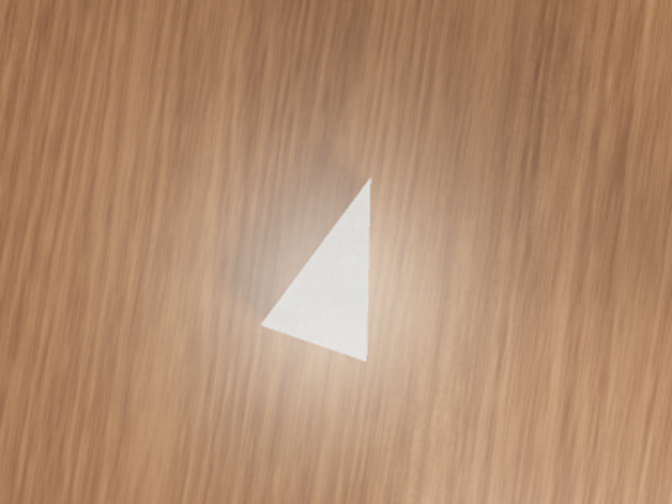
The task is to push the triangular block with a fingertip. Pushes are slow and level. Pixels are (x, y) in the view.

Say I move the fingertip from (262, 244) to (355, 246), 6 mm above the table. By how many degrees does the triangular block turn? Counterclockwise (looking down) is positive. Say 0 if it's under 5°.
-41
